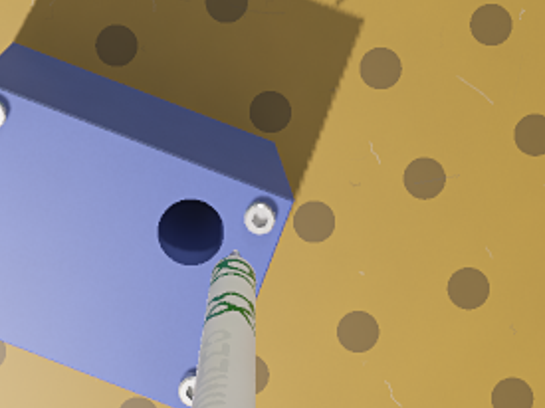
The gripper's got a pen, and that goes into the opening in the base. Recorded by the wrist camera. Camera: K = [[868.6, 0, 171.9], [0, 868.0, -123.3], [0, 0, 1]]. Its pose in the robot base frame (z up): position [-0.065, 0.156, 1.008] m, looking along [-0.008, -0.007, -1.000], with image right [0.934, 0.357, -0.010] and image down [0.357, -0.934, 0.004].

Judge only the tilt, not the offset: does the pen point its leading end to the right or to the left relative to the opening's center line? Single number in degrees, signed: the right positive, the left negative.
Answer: +4

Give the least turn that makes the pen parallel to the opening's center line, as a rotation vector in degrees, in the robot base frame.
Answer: [4, 7, 0]

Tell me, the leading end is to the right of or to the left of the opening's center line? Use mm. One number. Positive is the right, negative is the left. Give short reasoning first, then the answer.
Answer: Leading end at [235, 251], opening at [190, 232]
Gap along the axis ≈ 10.4 mm
Pushed straight in, it lands at [232, 228]
Its miss has a component of 41.7 px to the right
Scale that way ≈ 5.02 px/mm
Offset = 41.7 / 5.02 = 8.3 mm
So: +8.3

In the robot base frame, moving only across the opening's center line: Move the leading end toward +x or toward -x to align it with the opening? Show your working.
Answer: Move to the right ≈ -8.3 mm, along [0.90, 0.44, 0.00]
Move further from the camera ≈ 0.0 mm, along [0.44, -0.90, 0.00]
x: -8.3 × 0.9 + 0.0 × 0.44 = -7.5 mm
So: -x

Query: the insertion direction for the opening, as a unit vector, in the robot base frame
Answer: [0.00, 0.00, -1.00]

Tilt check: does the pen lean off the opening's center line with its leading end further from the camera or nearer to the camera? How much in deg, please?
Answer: Further, 7°

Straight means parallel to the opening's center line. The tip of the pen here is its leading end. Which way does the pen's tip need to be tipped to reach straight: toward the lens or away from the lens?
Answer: Toward the lens, by 7°.
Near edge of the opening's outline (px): [187, 199]
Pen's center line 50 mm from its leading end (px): [226, 373]
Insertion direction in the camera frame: [0.01, 0.00, 1.00]
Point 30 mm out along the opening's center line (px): [192, 307]
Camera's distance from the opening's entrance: 18.7 cm
